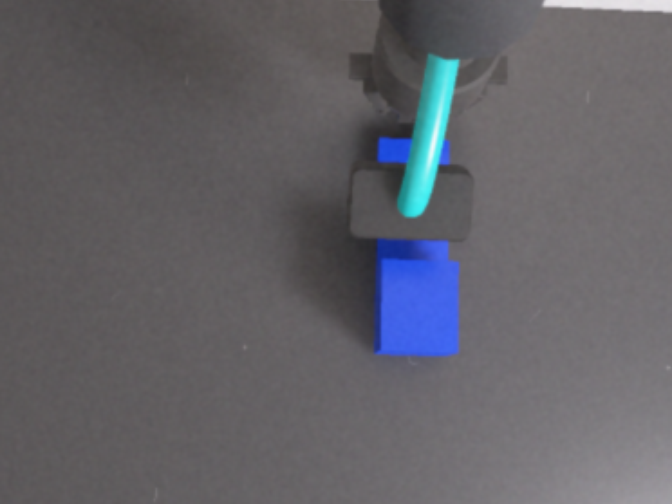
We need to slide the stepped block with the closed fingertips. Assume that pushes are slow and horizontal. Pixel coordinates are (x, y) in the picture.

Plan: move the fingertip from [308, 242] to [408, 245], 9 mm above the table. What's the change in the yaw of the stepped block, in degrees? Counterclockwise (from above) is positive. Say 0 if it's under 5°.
-27
